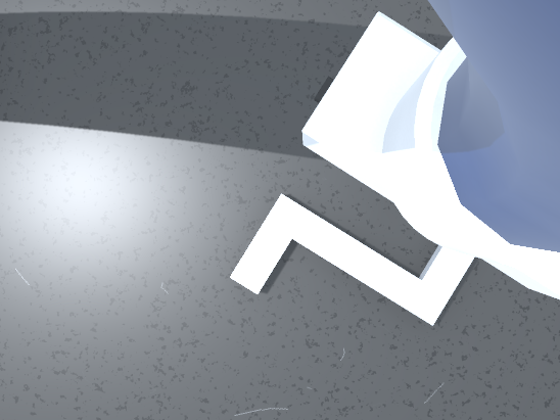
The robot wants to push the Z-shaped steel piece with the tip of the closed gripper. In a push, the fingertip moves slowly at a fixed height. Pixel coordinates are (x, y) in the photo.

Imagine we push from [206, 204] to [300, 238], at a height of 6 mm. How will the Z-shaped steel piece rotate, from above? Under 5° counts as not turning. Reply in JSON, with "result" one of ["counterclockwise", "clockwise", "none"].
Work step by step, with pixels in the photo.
In the photo, it goes mostly right.
The center of mass is at [356, 258].
The push's line passes through the center of mass.
Pushing right, through the center of mass, slides it with almost no turn.
Answer: {"result": "none"}
